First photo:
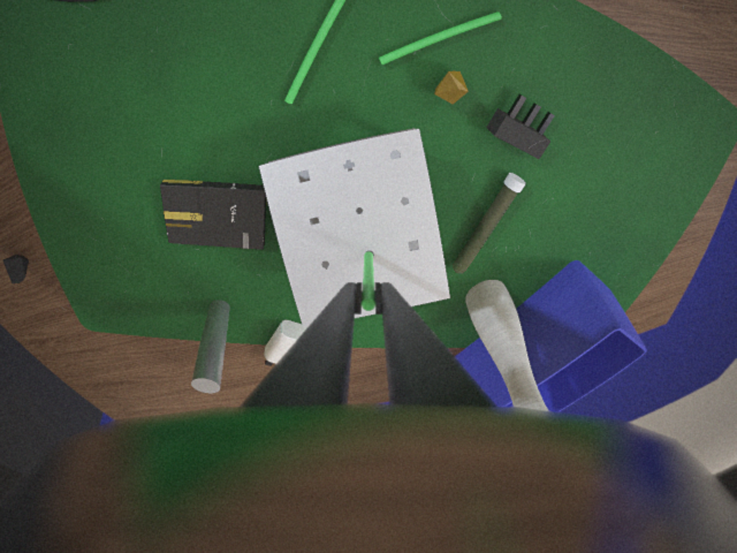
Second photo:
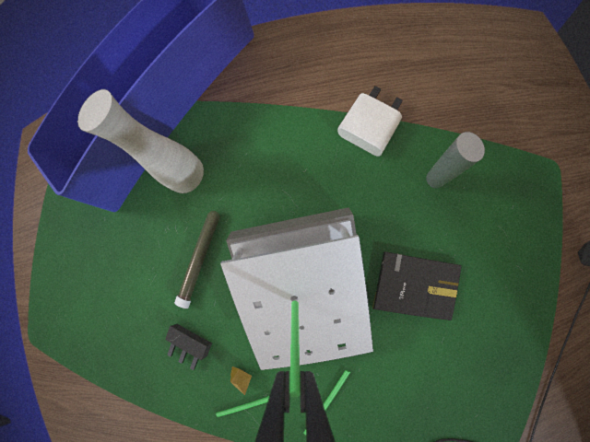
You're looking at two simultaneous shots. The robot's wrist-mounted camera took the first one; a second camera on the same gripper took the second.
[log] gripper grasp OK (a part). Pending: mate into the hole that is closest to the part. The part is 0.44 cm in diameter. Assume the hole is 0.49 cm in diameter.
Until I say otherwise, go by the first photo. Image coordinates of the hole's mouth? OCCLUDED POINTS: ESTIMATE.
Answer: (369, 254)

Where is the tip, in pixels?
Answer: (368, 255)

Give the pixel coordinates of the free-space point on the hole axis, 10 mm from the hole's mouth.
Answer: (369, 259)

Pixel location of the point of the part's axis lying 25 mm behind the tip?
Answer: (368, 268)

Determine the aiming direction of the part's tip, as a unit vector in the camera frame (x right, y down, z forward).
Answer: [0.00, -0.28, 0.96]

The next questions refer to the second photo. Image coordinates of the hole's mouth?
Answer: (294, 298)

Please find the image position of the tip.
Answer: (294, 303)

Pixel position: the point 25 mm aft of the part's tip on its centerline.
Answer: (294, 329)

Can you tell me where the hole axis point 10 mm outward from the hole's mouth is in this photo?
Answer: (294, 308)

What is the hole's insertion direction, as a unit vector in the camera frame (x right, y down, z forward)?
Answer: [0.01, -0.31, 0.95]

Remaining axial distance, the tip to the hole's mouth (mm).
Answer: 4.3 mm

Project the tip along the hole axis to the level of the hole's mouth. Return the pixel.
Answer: (295, 299)

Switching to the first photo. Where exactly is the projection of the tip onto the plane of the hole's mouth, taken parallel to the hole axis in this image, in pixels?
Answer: (368, 253)
